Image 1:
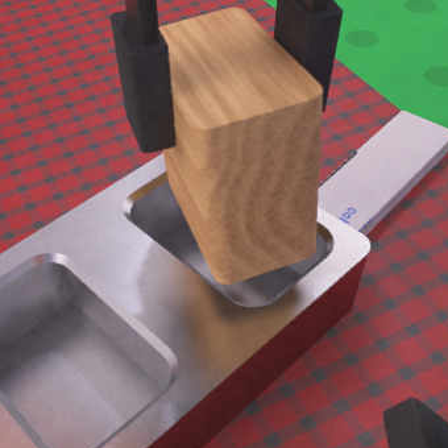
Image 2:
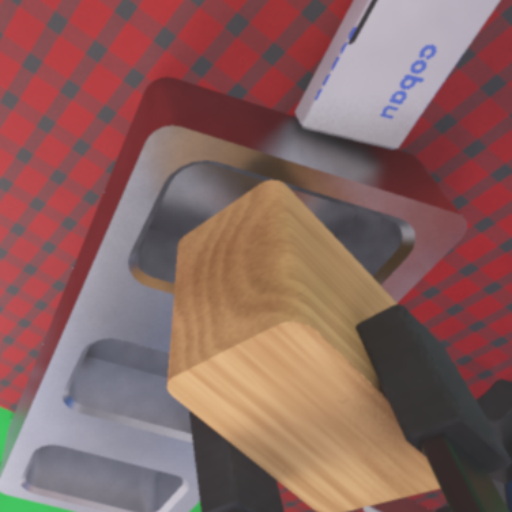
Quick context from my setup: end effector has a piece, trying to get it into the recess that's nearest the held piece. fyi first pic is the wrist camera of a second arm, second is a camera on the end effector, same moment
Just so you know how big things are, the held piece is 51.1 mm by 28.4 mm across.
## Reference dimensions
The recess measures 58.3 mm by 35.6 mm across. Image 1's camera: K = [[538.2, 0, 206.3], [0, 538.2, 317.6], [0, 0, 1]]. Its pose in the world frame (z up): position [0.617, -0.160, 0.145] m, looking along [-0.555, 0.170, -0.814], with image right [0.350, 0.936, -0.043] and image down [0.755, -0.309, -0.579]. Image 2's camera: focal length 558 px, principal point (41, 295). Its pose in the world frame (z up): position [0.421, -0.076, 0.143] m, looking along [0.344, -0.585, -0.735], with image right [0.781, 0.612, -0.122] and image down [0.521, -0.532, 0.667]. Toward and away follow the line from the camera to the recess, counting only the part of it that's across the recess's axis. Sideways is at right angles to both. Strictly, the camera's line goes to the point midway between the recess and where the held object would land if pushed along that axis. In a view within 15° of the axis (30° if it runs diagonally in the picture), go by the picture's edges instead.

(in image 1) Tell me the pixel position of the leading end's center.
(236, 213)
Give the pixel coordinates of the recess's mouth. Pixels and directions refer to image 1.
(224, 222)
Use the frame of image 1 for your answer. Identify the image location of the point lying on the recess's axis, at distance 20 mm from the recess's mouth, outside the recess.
(223, 169)
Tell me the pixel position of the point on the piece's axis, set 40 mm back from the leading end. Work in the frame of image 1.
(222, 79)
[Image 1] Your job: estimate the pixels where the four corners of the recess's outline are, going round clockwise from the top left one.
(119, 206), (201, 153), (337, 240), (254, 310)
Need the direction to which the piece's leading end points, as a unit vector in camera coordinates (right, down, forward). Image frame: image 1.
[0.12, 0.63, 0.77]
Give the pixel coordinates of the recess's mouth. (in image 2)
(263, 255)
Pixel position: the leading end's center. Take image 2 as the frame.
(288, 279)
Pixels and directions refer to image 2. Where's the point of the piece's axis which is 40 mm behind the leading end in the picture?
(310, 412)
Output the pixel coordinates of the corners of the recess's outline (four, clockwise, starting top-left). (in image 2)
(184, 160), (420, 233), (328, 332), (127, 275)
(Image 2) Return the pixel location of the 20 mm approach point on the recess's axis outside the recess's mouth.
(279, 310)
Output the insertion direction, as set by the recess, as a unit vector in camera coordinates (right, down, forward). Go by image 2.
[0.12, -0.67, 0.73]
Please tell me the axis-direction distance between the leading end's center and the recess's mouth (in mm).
7.2 mm
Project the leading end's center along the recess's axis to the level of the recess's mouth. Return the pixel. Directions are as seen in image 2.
(282, 261)
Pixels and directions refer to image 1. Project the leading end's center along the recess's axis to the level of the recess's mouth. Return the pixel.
(236, 231)
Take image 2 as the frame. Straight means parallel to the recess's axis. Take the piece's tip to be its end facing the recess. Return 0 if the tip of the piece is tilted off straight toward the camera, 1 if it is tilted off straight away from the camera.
1
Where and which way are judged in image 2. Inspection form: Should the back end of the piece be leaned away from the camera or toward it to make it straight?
The back end should be leaned 3.4° away from the camera.
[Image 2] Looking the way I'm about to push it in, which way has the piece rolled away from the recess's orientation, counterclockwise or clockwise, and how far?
Clockwise, 25.2°.
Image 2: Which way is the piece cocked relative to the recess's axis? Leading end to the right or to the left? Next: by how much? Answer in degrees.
Right, 4.9°
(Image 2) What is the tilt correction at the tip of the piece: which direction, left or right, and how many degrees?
Left, 4.9°
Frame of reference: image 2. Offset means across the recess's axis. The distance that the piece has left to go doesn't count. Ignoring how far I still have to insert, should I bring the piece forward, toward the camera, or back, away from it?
I should bring it forward.
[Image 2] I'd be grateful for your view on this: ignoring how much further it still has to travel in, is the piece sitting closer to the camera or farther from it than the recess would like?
farther
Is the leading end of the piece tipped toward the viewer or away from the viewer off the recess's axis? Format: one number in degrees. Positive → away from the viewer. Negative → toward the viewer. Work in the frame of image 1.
-3.7
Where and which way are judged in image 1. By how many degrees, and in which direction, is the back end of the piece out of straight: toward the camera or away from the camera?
3.7°, away from the camera
